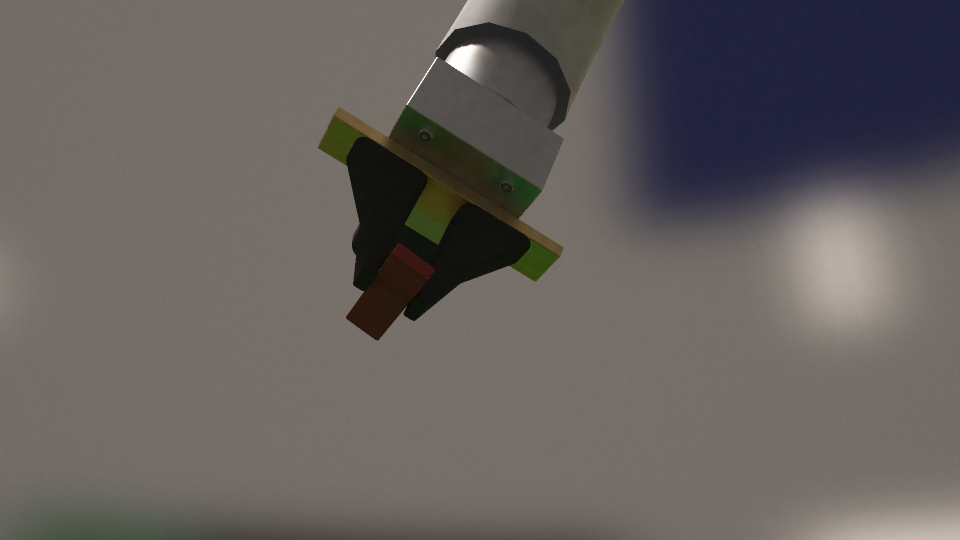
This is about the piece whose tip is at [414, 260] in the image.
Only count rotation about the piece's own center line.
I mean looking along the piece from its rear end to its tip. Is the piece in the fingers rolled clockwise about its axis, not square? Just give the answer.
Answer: no
